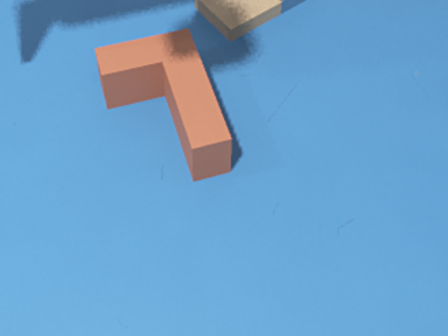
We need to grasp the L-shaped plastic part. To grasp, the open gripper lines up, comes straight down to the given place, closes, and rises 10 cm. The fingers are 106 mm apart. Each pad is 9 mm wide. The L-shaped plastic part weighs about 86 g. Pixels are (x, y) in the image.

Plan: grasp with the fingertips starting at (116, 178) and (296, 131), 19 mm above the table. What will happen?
It's held firmly, and lifts cleanly.
